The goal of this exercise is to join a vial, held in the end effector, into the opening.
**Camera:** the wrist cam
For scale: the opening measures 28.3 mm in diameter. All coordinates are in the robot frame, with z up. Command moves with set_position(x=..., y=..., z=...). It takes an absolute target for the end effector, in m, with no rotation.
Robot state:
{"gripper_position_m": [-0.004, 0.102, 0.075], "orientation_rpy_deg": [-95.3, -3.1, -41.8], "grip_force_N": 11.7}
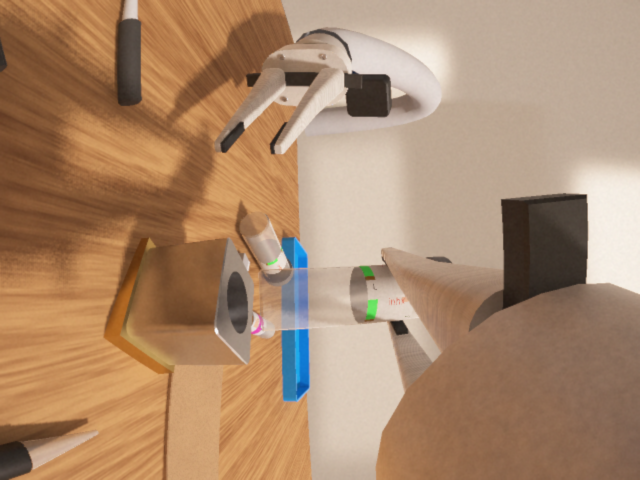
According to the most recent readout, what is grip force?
11.7 N
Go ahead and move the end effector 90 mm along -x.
set_position(x=-0.094, y=0.102, z=0.075)
